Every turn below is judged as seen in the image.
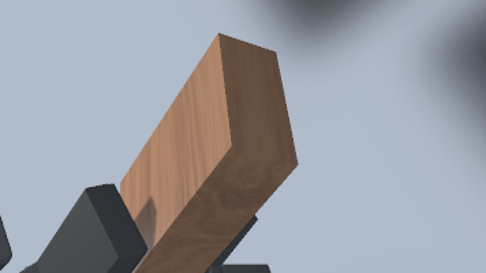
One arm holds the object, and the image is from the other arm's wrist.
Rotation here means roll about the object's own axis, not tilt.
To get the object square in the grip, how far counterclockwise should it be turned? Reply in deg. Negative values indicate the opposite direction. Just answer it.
28
